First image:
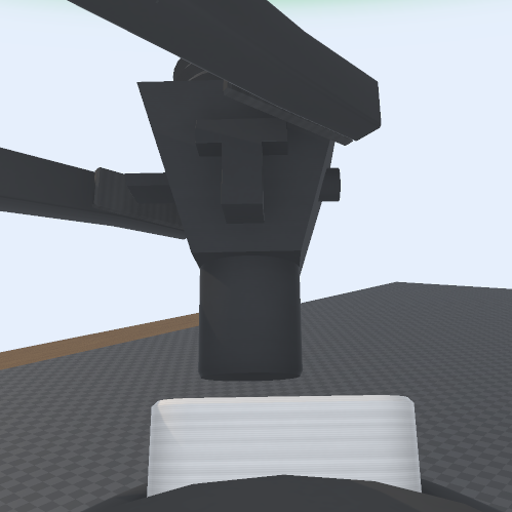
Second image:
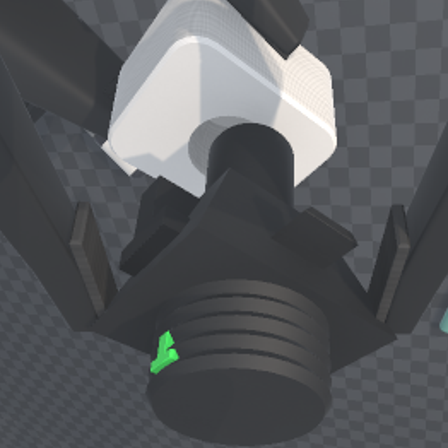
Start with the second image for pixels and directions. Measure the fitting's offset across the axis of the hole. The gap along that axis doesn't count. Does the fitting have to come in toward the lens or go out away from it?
out

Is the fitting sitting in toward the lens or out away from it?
in

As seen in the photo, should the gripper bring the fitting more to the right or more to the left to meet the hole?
It should bring it more to the left.

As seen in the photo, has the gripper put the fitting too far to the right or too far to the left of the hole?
It has put it too far to the right.

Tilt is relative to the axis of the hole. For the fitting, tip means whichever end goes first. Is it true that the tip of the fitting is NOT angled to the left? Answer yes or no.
yes

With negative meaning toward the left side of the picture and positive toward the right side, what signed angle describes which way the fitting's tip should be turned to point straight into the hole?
-2°

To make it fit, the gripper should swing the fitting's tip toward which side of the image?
Left
